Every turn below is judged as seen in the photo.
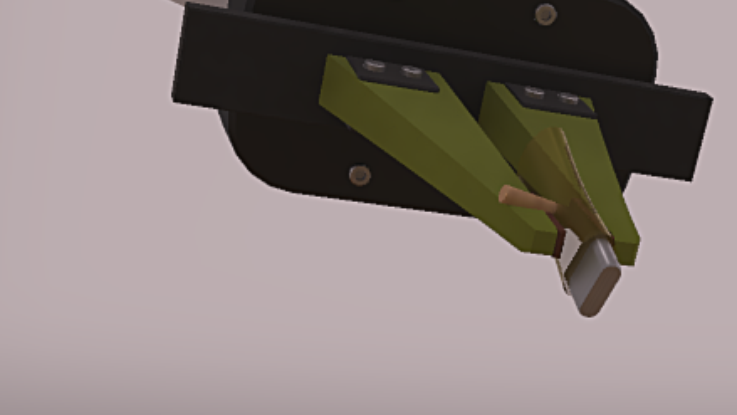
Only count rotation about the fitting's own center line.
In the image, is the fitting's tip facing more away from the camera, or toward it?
toward
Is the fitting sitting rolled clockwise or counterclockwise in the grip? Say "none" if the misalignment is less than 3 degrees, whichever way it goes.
clockwise
